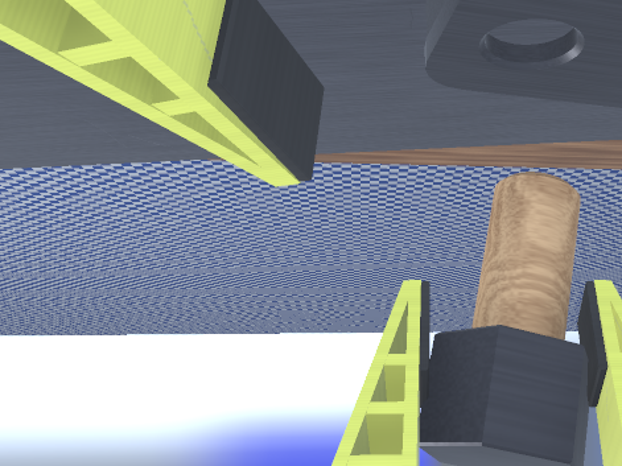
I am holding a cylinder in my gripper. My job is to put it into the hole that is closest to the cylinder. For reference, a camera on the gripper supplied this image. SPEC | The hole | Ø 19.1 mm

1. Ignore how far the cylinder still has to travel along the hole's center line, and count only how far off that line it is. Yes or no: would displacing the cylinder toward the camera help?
Yes
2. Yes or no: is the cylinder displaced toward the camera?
No
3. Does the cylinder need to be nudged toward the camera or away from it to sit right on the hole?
Toward it
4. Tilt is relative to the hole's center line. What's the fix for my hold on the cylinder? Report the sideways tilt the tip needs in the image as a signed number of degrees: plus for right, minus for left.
-10°
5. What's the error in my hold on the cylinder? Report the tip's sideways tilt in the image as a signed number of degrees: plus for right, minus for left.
10°
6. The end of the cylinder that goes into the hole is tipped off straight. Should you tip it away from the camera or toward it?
toward
